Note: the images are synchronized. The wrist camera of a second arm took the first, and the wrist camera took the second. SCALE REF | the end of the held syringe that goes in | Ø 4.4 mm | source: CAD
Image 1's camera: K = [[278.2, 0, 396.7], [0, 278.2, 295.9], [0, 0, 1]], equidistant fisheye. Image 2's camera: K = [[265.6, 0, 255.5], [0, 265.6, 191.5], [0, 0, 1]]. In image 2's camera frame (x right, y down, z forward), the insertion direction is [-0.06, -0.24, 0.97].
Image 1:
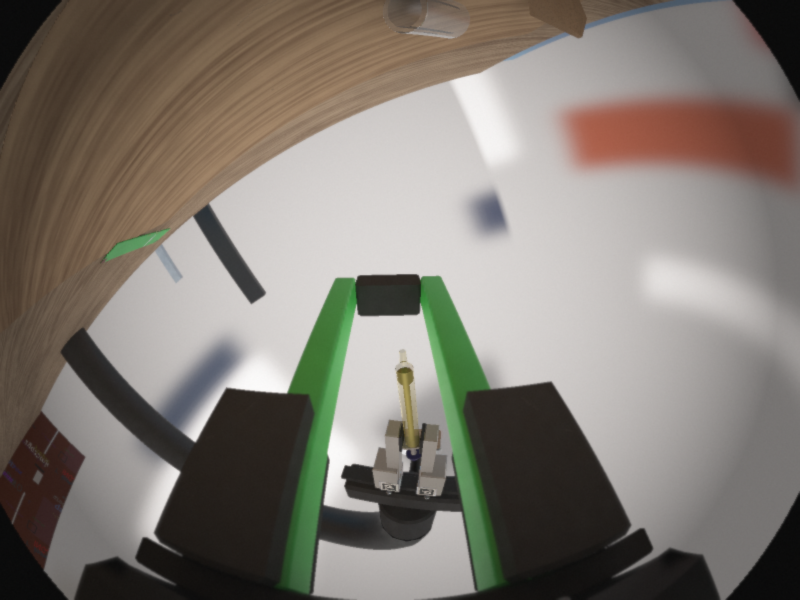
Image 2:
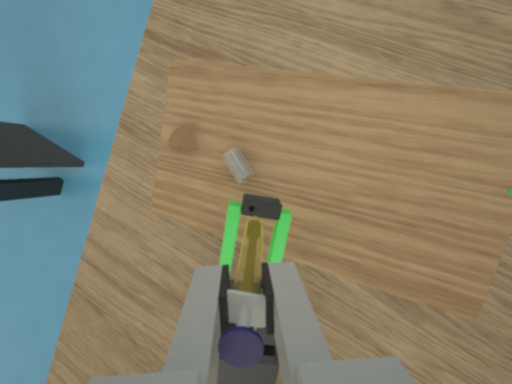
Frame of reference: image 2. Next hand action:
Swing the held syringe's tail end 5 deg right, pivoting on its tip. Move the held syringe 2 mm left and 2 mm to the far side. Then guide it straight in.
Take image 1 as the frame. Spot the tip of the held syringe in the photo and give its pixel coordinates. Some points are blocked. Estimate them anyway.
(402, 351)
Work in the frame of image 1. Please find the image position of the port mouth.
(404, 310)
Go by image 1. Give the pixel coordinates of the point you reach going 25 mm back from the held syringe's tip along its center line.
(406, 385)
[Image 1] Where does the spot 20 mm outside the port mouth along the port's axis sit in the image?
(404, 344)
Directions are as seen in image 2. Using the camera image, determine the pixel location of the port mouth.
(251, 208)
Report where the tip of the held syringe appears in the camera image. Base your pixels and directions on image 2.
(255, 218)
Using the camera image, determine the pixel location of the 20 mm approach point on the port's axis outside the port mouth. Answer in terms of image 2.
(252, 218)
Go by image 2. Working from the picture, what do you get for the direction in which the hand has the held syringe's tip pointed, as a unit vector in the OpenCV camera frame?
[0.04, -0.25, 0.97]
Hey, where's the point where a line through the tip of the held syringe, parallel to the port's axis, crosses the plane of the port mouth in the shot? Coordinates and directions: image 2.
(253, 206)
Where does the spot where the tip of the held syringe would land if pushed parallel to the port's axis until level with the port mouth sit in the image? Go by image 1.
(402, 308)
